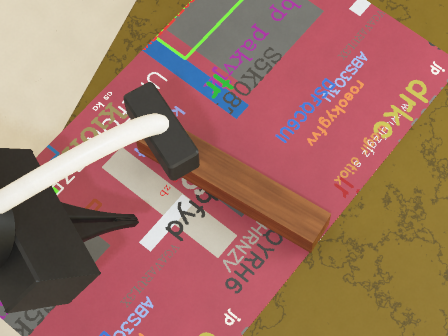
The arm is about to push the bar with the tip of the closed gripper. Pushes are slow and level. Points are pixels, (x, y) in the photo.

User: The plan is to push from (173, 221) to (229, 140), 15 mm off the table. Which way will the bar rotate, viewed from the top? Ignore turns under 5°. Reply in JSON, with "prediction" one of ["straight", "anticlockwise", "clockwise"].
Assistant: {"prediction": "clockwise"}
